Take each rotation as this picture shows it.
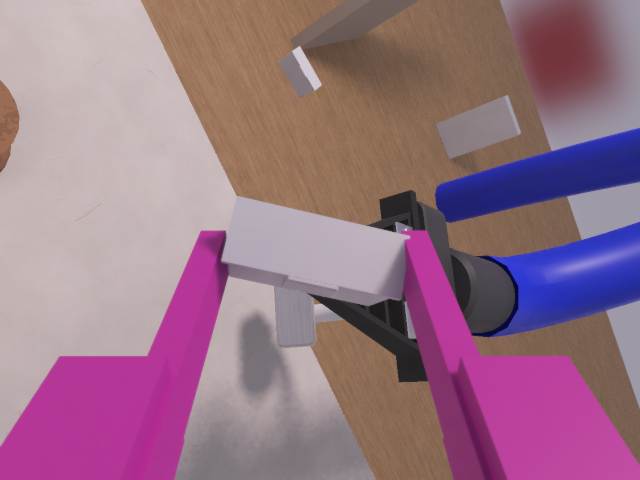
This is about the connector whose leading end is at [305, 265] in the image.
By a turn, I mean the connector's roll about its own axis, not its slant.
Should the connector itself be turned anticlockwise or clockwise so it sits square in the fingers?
anticlockwise

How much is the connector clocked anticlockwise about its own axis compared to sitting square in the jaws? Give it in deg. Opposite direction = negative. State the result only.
-11
